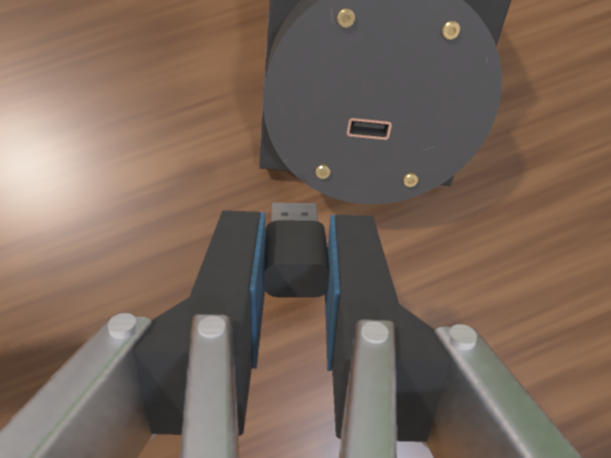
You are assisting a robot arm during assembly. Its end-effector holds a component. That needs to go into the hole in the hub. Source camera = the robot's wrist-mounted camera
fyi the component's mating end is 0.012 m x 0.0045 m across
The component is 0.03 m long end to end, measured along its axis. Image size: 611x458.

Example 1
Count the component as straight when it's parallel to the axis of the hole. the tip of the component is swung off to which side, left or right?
left

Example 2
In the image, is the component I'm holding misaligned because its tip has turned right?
No

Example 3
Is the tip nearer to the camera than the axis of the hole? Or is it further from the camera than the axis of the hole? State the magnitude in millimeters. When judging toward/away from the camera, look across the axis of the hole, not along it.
4.9 mm further

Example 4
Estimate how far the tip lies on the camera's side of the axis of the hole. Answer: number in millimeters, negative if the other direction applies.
-4.9

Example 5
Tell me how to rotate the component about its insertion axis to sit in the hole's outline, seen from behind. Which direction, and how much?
Clockwise, 4 degrees

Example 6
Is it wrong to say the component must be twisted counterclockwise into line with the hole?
Yes

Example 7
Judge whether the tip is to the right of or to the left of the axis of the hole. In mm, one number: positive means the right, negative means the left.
-24.3

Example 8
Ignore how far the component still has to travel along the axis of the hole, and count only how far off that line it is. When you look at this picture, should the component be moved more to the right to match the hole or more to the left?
right

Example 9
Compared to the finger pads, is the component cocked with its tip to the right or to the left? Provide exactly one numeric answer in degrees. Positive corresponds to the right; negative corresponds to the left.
-3
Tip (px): [293, 209]
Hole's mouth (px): [369, 129]
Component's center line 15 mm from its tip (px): [295, 242]
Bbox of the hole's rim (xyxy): [348, 120, 389, 137]
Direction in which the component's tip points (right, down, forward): [-0.04, -0.58, 0.81]
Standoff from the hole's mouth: 33.8 mm
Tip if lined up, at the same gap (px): [382, 185]
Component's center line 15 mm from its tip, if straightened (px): [293, 243]
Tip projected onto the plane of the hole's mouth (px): [295, 151]
